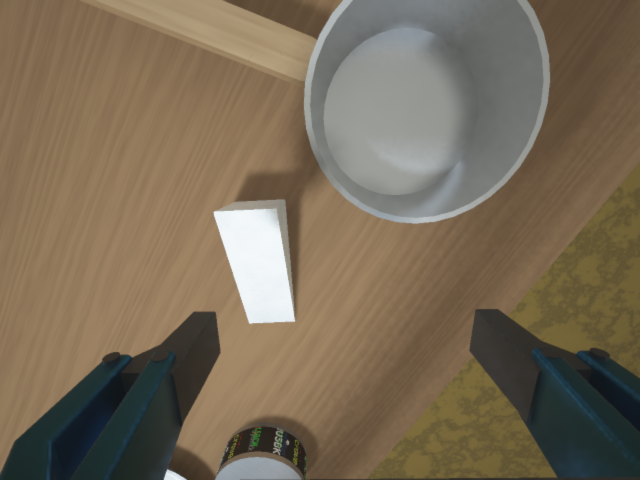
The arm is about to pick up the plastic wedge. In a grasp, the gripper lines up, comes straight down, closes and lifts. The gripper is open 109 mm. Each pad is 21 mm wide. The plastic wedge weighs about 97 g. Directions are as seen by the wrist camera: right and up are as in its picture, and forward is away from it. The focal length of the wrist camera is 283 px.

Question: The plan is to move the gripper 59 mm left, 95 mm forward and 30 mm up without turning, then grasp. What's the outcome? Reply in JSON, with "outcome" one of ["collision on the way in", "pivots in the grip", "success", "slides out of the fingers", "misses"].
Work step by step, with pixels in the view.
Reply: Open fingertips: [186, 253] and [328, 252]
Their height above the table: 19 mm
Way in: clear.
The fingers overlap it by 17 mm from their tips.
Width at the pads: 40 mm
Once gripped, the pads press on it head-on.
Weight: about 97 g
Center of mass: [260, 252], 1 mm horizontally from the middle of where it's gripped
The pads can hold that.
Answer: {"outcome": "success"}

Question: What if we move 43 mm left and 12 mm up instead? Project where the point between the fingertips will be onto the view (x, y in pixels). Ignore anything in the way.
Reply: [245, 304]

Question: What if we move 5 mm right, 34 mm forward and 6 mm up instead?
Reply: [348, 301]
